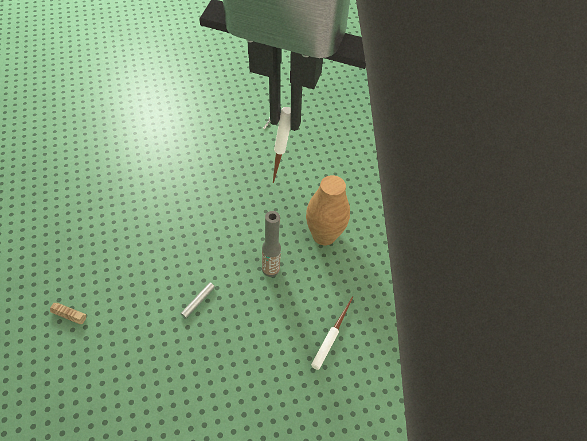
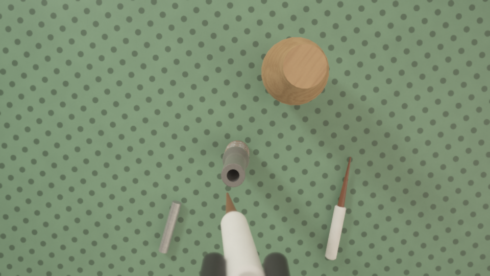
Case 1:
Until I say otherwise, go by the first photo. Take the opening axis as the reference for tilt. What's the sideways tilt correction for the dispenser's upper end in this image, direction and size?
Left, 6°

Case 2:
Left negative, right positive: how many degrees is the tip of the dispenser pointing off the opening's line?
-6°

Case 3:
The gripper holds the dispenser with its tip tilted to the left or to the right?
The tip is tilted to the left.

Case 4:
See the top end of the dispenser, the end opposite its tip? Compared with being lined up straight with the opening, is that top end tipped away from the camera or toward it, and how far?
Toward the camera, 2 degrees.

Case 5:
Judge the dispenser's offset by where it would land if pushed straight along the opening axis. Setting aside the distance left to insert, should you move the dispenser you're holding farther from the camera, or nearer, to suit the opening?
Nearer

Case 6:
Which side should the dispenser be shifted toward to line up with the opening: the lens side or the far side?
the lens side

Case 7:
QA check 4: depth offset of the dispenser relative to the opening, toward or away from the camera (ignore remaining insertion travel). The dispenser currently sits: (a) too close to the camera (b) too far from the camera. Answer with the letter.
b
